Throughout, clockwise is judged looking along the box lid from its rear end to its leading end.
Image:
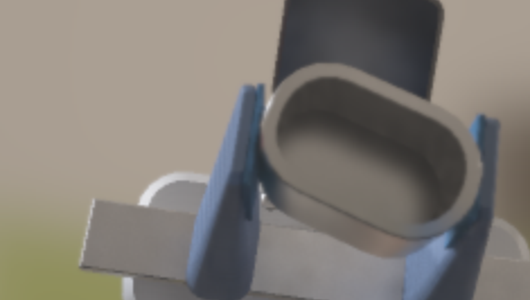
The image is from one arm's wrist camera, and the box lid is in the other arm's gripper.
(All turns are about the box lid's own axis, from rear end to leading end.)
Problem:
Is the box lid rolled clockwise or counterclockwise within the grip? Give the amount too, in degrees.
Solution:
counterclockwise, 17 degrees

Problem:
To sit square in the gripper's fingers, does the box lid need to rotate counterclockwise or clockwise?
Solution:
clockwise
